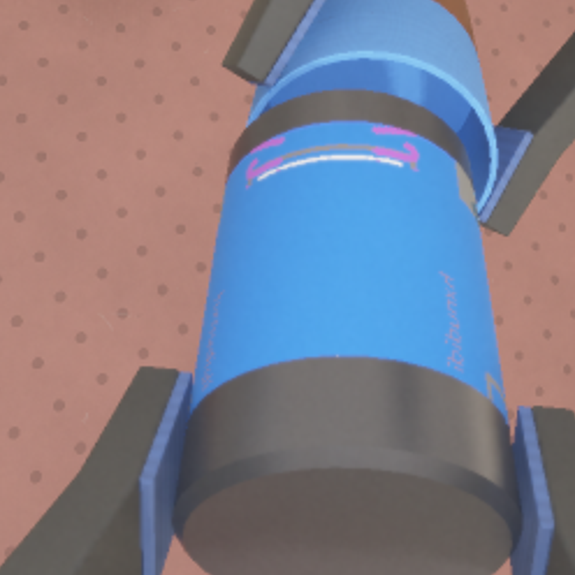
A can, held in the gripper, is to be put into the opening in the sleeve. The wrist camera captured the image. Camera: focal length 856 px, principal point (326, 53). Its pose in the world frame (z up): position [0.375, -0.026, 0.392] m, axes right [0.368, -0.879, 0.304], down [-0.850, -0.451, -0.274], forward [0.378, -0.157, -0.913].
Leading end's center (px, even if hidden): (348, 174)
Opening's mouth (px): (368, 164)
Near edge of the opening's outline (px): (373, 58)
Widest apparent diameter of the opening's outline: 242 px
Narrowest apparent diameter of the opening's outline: 199 px
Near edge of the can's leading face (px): (352, 90)
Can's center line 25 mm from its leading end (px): (348, 265)
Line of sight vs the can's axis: 46.3°
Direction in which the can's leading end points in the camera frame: [0.02, -0.62, 0.78]
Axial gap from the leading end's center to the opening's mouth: 5 mm
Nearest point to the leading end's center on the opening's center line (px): (368, 177)
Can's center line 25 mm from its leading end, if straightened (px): (344, 249)
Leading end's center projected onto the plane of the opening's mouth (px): (349, 162)

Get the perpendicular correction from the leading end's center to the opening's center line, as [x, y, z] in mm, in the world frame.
[1.1, -4.1, 1.1]

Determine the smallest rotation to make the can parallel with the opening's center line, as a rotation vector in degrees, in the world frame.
[-4, 8, -5]

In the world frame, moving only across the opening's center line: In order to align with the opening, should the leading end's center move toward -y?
Yes

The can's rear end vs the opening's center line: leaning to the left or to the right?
Right

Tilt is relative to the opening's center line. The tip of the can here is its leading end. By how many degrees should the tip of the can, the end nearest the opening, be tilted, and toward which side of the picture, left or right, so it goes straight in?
1.9° to the right

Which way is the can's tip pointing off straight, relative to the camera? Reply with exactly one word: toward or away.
toward

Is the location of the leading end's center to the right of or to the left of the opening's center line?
Left

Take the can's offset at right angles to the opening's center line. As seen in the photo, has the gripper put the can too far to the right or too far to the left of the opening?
It has put it too far to the left.
